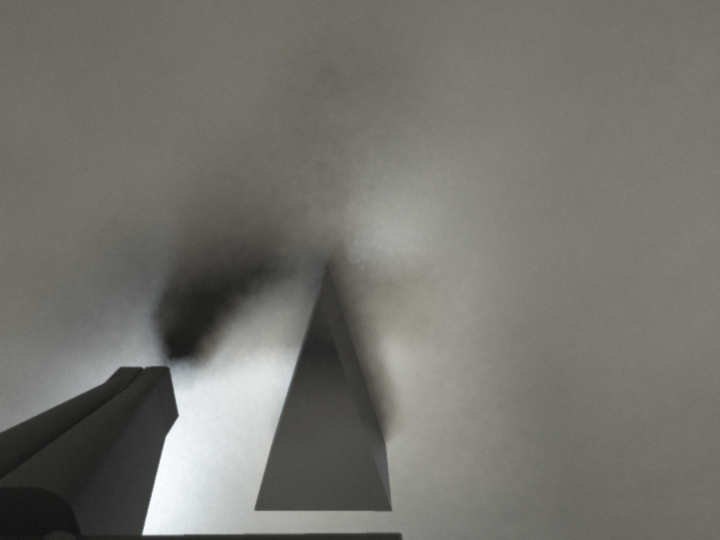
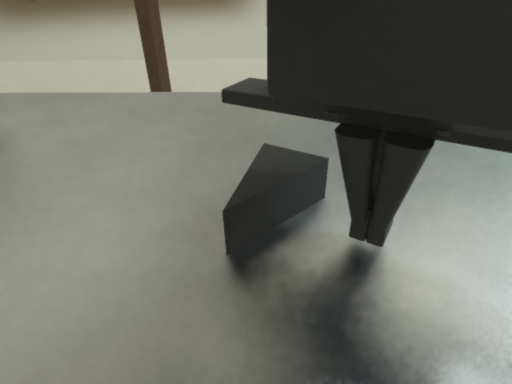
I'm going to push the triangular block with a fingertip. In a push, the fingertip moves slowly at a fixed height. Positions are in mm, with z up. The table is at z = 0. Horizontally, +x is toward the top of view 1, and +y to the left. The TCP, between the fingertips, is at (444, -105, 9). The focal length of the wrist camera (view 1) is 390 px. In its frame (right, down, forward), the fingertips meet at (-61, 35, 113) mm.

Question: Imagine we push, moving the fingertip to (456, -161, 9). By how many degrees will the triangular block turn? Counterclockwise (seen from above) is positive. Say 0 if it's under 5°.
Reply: -37
